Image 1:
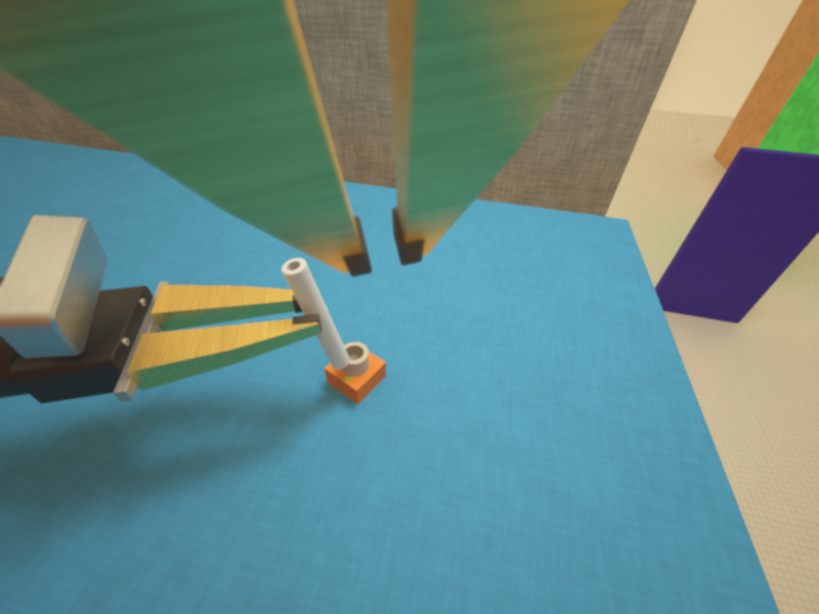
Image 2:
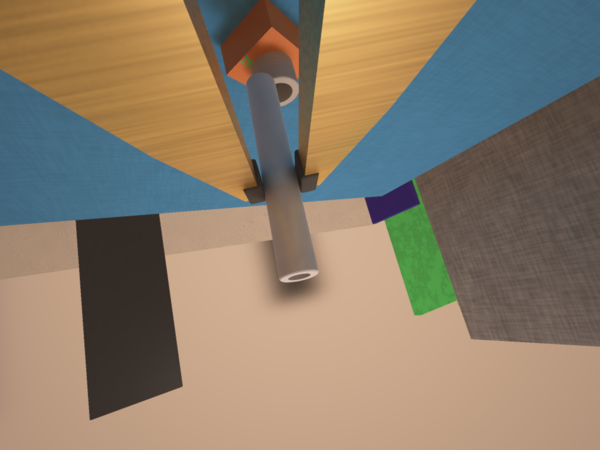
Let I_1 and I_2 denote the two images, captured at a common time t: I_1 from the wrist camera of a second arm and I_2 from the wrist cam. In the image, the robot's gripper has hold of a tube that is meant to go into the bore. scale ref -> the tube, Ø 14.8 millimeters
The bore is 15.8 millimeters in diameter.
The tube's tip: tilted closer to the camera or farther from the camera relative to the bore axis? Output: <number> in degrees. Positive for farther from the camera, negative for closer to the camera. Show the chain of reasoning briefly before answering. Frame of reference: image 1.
Tip at [340, 361]
50 mm back along its center line: [320, 320]
If it were straight, that would be at [333, 315]
The difference has a component of 1.9 px closer to the camera
At about 1.0 px/mm, that's 1.9 / 1.0 = 1.9 mm
Its rear end leans asin(1.9 / 50) = 2° that way, so its tip points farther from the camera
Answer: 2
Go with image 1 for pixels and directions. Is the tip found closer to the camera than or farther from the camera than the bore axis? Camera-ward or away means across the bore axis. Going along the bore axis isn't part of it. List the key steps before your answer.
Image 1: tip at [340, 361], bore at [354, 352]
Image 2: tip at [260, 85], bore at [278, 93]
Let g be the gap along the axis, d the offset away from image 1's camera, and s the offset to the right in image 1
s ≈ -11.5 mm
In image 1 it looks -5.5 mm out along the axis: 0.65 g + 0.76 d + 0.02 s = -5.5
In image 2 it looks -7.8 mm across the axis (right is positive): 0.99 d - 0.11 s = -7.8
Solving: g = 2.6 mm, d = -9.2 mm
Answer: Closer
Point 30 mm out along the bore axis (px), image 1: [351, 326]
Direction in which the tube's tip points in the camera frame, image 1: [0.14, 0.67, 0.72]
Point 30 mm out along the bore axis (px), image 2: [291, 141]
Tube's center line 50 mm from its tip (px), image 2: [277, 166]
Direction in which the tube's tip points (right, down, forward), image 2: [-0.20, -0.90, 0.39]
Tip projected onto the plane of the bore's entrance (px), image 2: [259, 81]
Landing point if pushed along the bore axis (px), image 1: [340, 363]
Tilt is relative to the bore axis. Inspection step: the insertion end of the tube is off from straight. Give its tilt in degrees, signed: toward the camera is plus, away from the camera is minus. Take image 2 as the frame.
-11°
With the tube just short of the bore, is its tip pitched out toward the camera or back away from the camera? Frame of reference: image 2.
Back away from the camera
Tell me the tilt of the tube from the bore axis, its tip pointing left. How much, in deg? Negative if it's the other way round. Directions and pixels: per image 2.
-1
